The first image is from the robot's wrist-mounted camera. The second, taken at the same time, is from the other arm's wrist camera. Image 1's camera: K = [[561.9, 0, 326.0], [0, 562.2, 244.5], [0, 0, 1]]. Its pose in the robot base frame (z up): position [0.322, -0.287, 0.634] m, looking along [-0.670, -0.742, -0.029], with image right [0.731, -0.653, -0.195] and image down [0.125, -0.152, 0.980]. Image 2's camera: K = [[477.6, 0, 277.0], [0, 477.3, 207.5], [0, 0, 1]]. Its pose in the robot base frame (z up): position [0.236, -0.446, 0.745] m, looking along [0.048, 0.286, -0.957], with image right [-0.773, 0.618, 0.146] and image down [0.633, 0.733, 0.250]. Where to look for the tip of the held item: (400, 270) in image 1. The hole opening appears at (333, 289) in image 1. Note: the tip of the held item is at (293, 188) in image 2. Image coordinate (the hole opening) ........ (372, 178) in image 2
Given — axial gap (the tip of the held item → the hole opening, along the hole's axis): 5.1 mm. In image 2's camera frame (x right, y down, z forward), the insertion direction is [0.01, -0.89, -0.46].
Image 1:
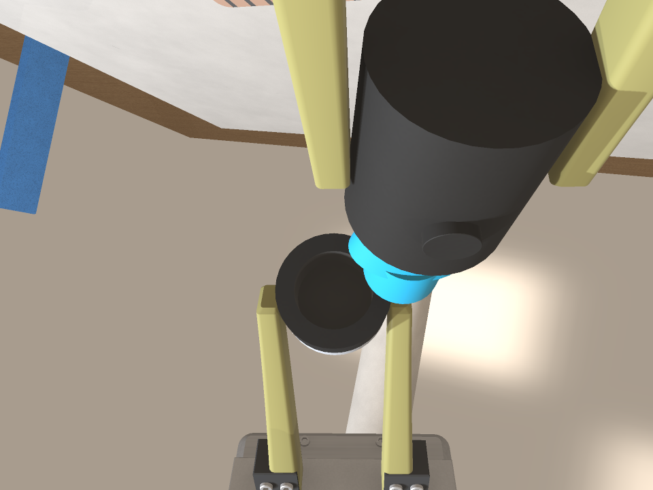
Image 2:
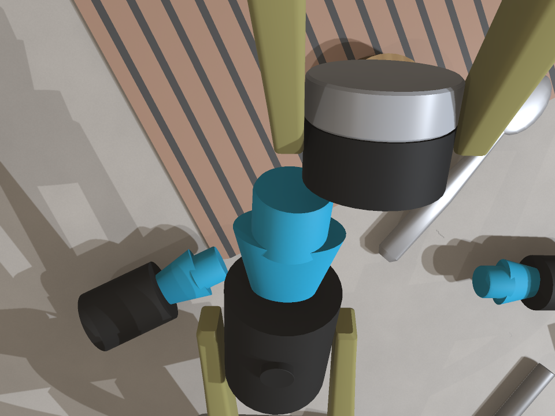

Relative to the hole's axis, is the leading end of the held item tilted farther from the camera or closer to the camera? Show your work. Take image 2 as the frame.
Leading end at (293, 188)
50 mm back along its center line: (280, 315)
If it were straight, that would be at (290, 341)
The difference has a component of 22.0 px farther from the camera
At about 2.27 px/mm, that's 22.0 / 2.27 = 9.7 mm
Its rear end leans asin(9.7 / 50) = 11° that way, so its leading end points closer to the camera
Final answer: Closer
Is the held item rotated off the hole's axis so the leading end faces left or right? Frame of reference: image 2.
Right
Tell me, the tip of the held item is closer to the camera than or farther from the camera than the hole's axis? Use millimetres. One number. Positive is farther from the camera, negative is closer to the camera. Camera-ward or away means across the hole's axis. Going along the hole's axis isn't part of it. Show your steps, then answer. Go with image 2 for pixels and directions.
Leading end at (293, 188), hole at (372, 178)
Gap along the axis ≈ 5.1 mm
Pushed straight in, it lands at (294, 169)
Its miss has a component of 5.0 px farther from the camera
Scale that way ≈ 1.67 px/mm
Offset = 5.0 / 1.67 = 3.0 mm
Final answer: +3.0
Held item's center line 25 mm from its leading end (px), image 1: (416, 225)
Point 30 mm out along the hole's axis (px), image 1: (330, 264)
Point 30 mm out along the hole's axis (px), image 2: (361, 283)
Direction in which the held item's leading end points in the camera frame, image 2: [0.06, -0.77, -0.63]
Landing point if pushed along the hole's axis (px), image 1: (398, 274)
